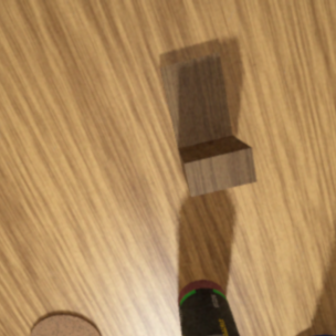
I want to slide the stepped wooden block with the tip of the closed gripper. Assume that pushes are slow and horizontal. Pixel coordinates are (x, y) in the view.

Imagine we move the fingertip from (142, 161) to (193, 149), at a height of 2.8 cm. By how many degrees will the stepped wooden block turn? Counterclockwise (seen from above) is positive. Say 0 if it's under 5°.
0
